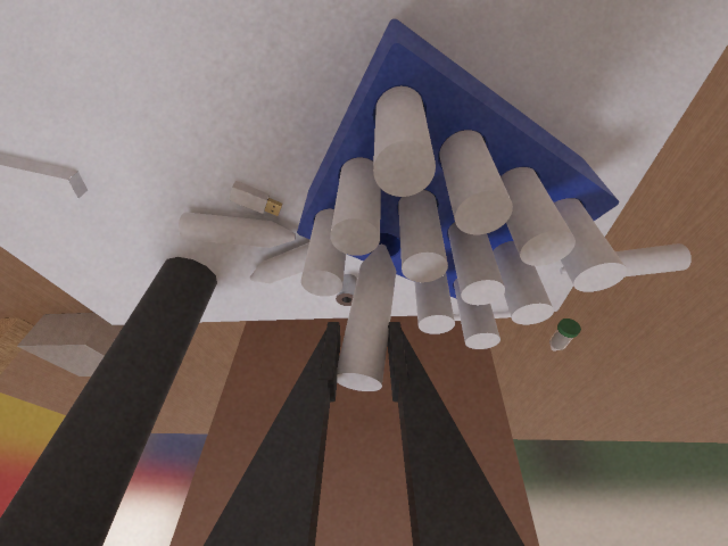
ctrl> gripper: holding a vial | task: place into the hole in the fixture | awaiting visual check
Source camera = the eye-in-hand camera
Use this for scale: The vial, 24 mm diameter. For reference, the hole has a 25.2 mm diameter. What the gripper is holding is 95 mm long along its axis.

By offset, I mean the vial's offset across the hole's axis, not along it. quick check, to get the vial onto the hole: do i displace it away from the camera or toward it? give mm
away from the camera, 8.0 mm

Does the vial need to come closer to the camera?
No.

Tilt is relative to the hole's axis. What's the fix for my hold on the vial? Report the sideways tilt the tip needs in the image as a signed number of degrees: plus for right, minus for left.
-7.0°

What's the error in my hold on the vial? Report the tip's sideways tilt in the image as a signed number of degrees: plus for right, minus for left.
7.0°
